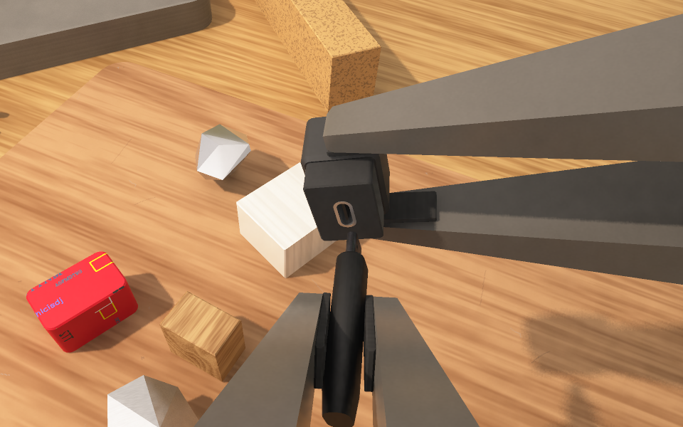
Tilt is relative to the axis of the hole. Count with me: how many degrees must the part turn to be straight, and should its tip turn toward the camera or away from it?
3 degrees, toward the camera.

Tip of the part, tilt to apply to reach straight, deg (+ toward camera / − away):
3°

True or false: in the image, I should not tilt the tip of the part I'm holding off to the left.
False

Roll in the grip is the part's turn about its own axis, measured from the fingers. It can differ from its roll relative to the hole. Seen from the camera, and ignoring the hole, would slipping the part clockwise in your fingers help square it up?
Yes

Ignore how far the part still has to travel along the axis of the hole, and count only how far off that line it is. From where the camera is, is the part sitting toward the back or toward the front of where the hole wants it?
back

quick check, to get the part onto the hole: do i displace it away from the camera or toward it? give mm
toward the camera, 6 mm

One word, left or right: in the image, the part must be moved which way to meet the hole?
left
